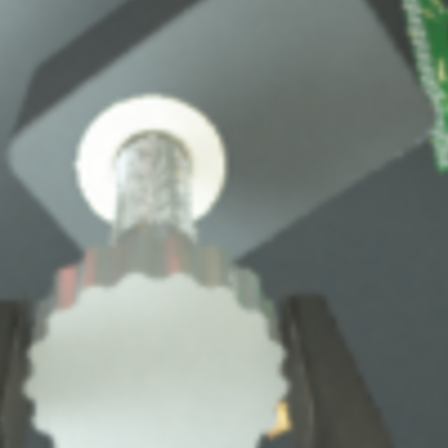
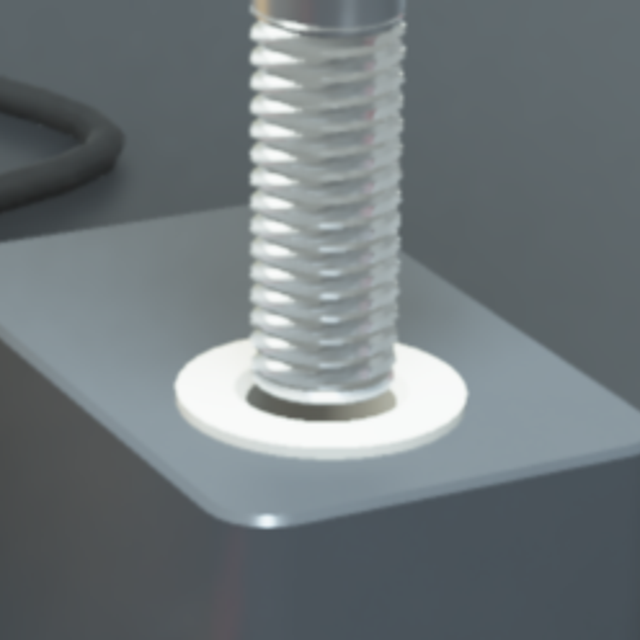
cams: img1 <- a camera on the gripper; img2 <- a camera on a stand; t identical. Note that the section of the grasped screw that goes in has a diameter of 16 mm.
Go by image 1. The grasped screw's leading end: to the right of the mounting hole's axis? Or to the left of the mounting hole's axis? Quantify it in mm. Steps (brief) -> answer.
Tip at (152, 170), mounting hole at (151, 167)
Gap along the axis ≈ 1.2 mm
Pushed straight in, it lands at (152, 168)
Its miss has a component of 0.6 px to the right
Scale that way ≈ 4.68 px/mm
Offset = 0.6 / 4.68 = 0.1 mm
Final answer: right, 0.1 mm

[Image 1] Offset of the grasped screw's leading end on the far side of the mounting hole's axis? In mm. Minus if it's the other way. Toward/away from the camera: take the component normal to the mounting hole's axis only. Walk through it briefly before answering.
Image 1: tip at (152, 170), mounting hole at (151, 167)
Image 2: tip at (323, 378), mounting hole at (321, 388)
Let g be the gap along the axis, d the offset away from image 1's camera, and s the offset to the right in image 1
s ≈ 0.1 mm
In image 1 it looks 0.6 mm out along the axis: 0.39 g + 0.92 d = 0.6
In image 2 it looks 1.1 mm out along the axis: 0.92 g - 0.05 d + 0.38 s = 1.1
Solving: g = 1.2 mm, d = 0.2 mm
Final answer: 0.2

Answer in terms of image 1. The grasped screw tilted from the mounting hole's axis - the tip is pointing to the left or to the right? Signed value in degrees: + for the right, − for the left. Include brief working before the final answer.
Tip at (152, 170)
50 mm back along its center line: (154, 285)
If it were straight, that would be at (154, 285)
The difference has a component of 0.1 px to the right
At about 5.89 px/mm, that's 0.1 / 5.89 = 0.0 mm
Its rear end leans asin(0.0 / 50) = 0° that way
Final answer: 0
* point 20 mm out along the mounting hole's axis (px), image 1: (152, 206)
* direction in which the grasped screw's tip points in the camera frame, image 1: [-0.07, -0.55, 0.83]
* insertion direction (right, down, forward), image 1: [-0.07, -0.55, 0.83]
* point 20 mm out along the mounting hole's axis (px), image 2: (323, 210)
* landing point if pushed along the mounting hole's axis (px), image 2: (323, 388)
